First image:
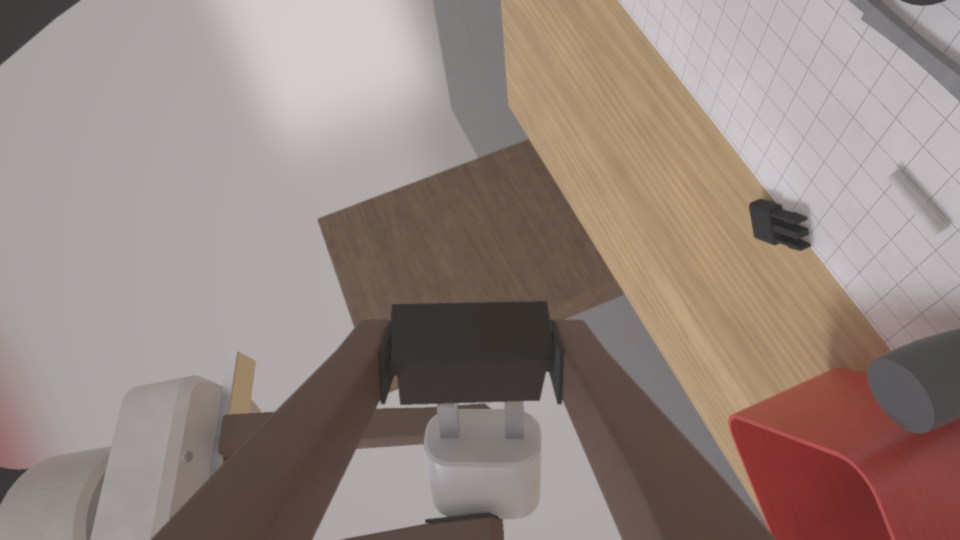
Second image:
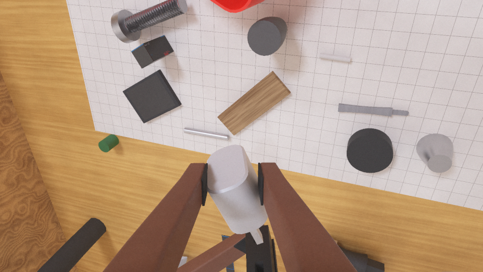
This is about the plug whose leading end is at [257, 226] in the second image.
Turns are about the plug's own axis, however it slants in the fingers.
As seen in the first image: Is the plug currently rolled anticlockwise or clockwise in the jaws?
Clockwise
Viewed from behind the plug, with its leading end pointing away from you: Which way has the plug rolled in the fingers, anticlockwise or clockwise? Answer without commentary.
Anticlockwise
